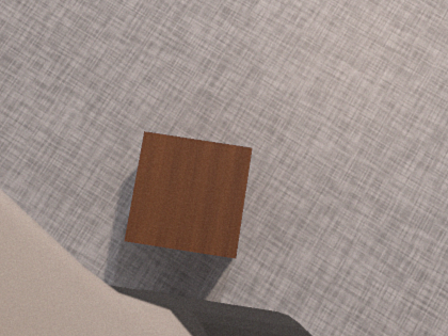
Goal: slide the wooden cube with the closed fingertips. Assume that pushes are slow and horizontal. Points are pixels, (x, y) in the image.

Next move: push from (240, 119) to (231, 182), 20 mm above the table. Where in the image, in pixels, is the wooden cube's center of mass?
(191, 198)

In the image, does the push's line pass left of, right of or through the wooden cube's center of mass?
Right of it

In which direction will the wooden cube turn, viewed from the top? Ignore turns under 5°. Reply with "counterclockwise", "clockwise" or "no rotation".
clockwise
